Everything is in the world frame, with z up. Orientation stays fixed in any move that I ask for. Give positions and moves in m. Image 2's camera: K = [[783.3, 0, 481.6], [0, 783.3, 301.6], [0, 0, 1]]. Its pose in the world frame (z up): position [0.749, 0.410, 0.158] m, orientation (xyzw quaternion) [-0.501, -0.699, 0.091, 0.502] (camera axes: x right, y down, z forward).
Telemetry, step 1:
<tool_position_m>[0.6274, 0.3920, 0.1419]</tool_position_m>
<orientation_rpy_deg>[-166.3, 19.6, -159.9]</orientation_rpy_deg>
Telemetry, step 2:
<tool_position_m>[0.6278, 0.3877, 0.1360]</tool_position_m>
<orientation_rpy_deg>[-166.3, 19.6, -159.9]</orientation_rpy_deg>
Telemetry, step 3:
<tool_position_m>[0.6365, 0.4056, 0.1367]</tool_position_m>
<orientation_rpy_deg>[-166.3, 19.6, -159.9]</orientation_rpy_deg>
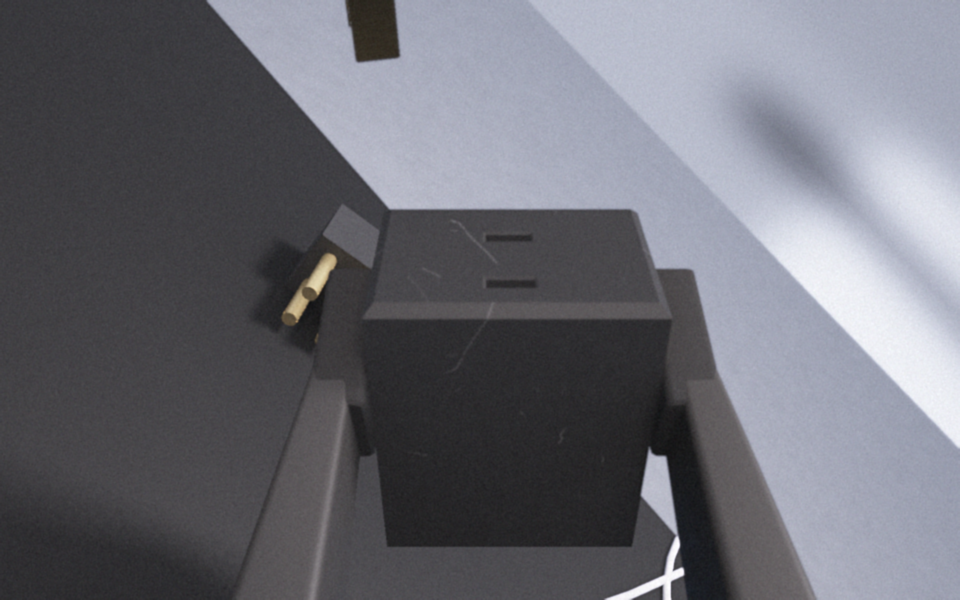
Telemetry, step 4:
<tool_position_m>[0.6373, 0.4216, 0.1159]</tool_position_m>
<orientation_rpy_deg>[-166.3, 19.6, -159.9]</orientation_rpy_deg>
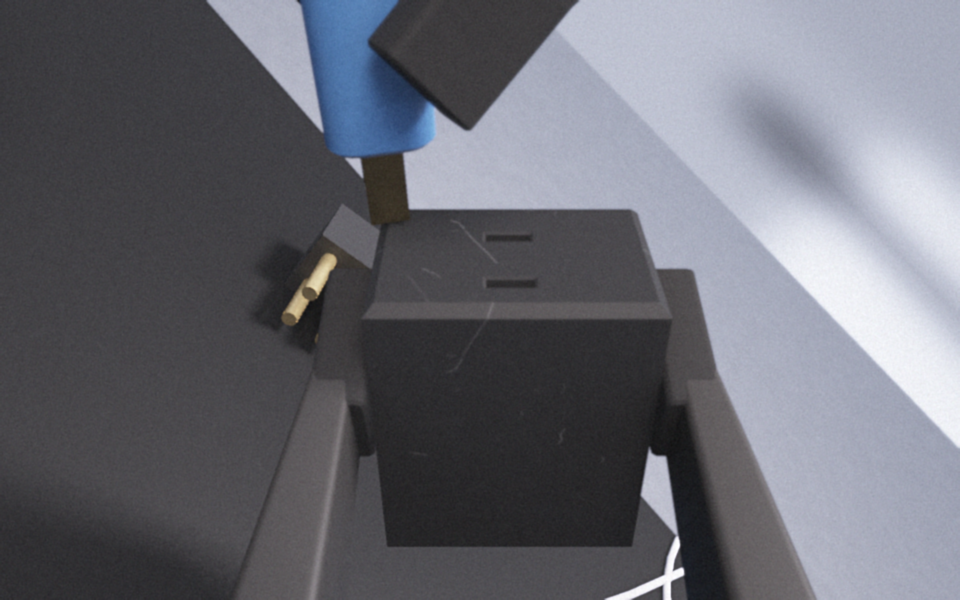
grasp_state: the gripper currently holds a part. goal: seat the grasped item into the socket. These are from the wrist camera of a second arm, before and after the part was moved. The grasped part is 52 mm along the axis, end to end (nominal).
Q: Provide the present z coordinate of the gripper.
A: 0.1159 m
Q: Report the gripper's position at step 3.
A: [0.6365, 0.4056, 0.1367]
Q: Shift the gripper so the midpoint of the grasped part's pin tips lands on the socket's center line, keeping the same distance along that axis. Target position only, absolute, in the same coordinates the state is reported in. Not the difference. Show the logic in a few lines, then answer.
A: Now at [0.6373, 0.4216, 0.1159]
Move by [0.0167, 0.0155, 0.0126]
x: 0.6373 + 0.0167 = 0.6540
y: 0.4216 + 0.0155 = 0.4371
z: 0.1159 + 0.0126 = 0.1285
Answer: [0.6540, 0.4371, 0.1285]
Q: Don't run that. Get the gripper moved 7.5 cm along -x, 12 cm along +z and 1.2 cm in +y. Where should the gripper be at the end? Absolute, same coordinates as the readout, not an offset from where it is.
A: [0.5623, 0.4336, 0.2359]
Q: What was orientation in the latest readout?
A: [-166.3, 19.6, -159.9]
